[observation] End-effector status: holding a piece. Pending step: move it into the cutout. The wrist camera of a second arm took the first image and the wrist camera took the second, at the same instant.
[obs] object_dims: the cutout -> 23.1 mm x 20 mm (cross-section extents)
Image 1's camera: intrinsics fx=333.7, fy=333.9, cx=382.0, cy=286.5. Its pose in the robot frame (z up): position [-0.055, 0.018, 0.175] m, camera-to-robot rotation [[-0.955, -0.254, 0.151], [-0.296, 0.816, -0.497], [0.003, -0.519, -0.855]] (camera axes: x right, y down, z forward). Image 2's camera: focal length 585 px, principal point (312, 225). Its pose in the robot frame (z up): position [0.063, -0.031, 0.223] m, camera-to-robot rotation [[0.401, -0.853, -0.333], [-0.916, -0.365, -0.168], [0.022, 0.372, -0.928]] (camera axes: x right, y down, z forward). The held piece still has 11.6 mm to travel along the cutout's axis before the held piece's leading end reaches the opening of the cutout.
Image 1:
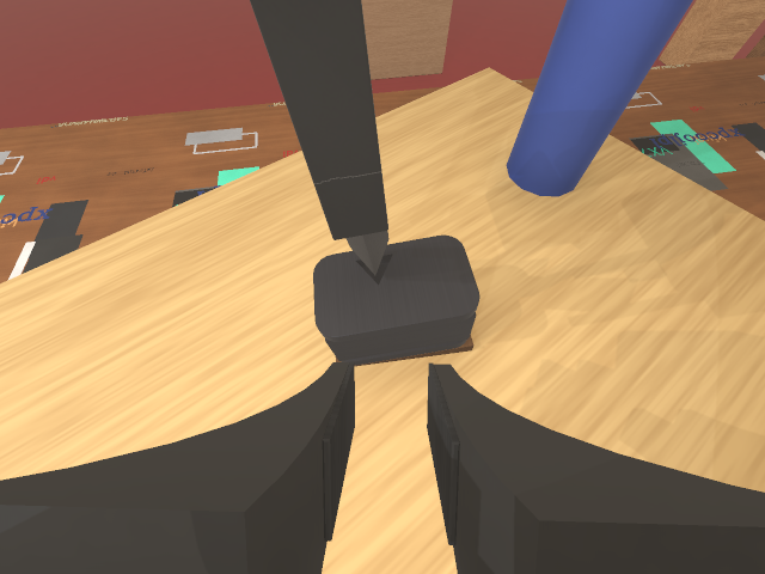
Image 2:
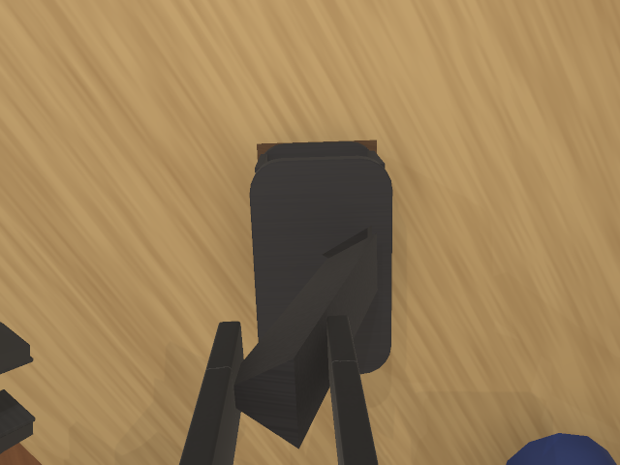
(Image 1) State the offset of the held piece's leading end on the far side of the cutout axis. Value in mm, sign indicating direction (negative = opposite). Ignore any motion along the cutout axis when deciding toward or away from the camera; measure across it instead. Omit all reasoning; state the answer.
0.8
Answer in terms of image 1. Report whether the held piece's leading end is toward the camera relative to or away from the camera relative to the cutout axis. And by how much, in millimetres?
Away, 0.8 mm
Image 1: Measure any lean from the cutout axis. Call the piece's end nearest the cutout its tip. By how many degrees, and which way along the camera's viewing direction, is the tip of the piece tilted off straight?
17.6° away from the camera
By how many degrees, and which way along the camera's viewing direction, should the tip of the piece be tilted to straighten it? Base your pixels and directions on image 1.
17.6° toward the camera
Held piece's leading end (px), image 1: (371, 254)
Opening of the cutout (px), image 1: (375, 266)
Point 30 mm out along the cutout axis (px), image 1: (368, 234)
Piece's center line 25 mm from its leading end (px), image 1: (366, 237)
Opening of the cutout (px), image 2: (355, 253)
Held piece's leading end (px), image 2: (360, 261)
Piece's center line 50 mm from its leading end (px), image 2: (325, 314)
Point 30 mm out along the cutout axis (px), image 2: (362, 280)
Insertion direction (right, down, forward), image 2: [-0.02, -0.27, 0.96]
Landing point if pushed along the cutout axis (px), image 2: (357, 251)
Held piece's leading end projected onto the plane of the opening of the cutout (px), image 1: (374, 265)
